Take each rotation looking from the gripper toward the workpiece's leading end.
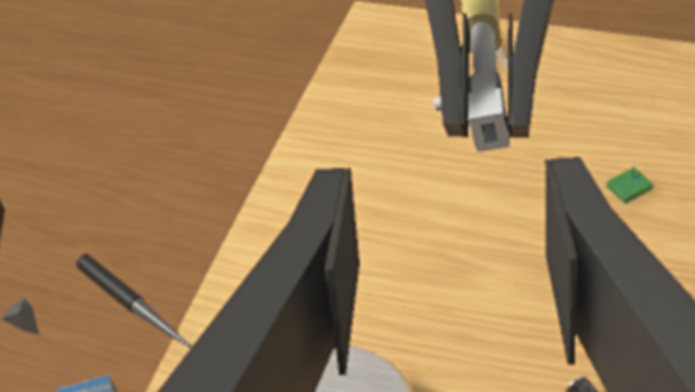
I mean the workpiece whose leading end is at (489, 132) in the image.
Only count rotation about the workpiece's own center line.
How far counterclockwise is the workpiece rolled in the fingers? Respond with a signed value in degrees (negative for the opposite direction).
-8
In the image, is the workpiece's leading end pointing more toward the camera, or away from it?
toward
